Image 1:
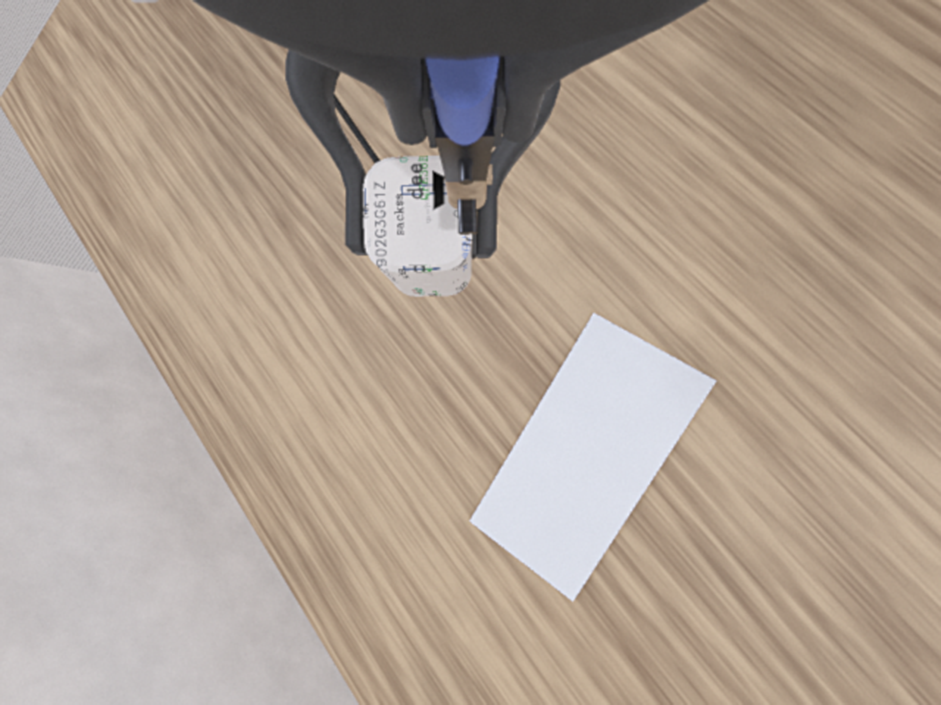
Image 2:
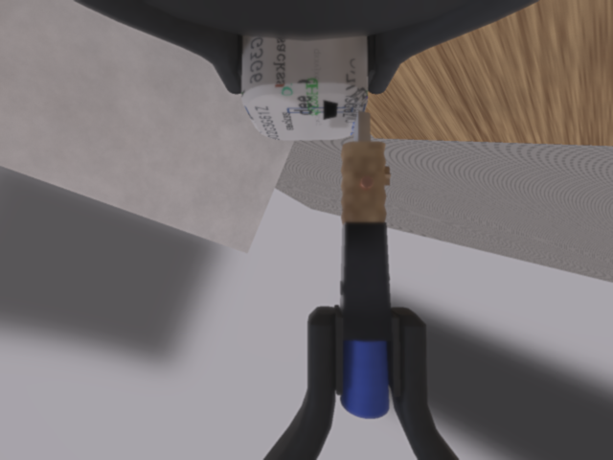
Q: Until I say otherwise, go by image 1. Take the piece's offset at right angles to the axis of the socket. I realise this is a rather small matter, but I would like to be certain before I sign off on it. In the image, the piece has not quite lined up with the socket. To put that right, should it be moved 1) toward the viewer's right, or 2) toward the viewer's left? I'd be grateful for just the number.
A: 2

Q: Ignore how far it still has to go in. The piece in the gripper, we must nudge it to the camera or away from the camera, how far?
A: Away from the camera, 2.2 mm.
